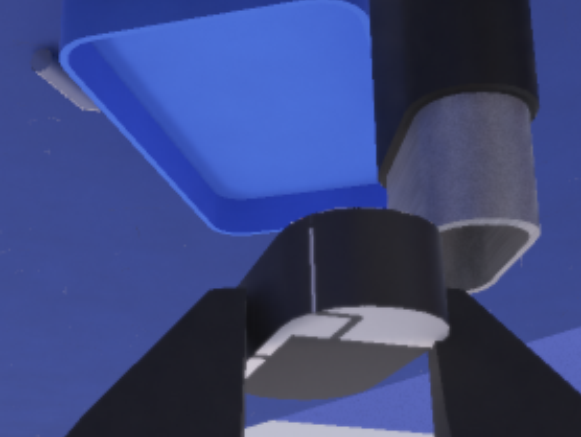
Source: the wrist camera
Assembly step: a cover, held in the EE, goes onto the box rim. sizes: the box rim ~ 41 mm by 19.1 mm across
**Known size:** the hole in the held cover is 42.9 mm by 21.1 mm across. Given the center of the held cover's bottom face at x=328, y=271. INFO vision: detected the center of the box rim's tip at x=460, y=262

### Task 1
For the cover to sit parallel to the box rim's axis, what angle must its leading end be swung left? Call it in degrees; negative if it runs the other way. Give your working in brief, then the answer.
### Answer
Leading end at x=328, y=271
10 mm back along its center line: x=330, y=331
If it were straight, that would be at x=330, y=332
The difference has a component of 0.7 px right
At about 6.43 px/mm, that's 0.7 / 6.43 = 0.1 mm
Its rear end leans asin(0.1 / 10) = 1° that way, so its leading end points left
So: -1

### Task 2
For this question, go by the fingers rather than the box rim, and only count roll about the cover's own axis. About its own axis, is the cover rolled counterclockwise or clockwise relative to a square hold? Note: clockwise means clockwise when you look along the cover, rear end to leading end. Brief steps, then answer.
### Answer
Across its leading end, its midline runs from x=253, y=263 to x=398, y=280
Square in the fingers, that would run from x=250, y=273 to x=405, y=270
So it's rolled about 19° clockwise
So: Clockwise

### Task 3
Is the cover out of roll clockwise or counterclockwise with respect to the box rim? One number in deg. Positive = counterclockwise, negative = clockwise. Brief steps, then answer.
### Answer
Across its leading end, its midline runs from x=253, y=263 to x=398, y=280
Matched to the box rim, that would run from x=250, y=270 to x=404, y=272
So it's rolled about 14° clockwise
So: -14

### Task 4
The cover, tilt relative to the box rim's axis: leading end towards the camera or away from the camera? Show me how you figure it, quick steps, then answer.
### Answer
Leading end at x=328, y=271
10 mm back along its center line: x=330, y=331
If it were straight, that would be at x=330, y=332
The difference has a component of 1.3 px towards the camera
At about 1.73 px/mm, that's 1.3 / 1.73 = 0.8 mm
Its rear end leans asin(0.8 / 10) = 5° that way, so its leading end points away from the camera
So: Away

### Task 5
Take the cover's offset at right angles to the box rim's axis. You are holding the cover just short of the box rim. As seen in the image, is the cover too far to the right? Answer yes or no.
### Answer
No

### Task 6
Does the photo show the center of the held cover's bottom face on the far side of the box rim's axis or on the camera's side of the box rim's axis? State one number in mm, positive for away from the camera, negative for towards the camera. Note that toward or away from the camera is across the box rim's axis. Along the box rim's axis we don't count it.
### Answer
-16.8

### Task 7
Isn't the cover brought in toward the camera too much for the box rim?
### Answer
Yes
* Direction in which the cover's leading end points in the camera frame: [-0.02, -0.95, 0.32]
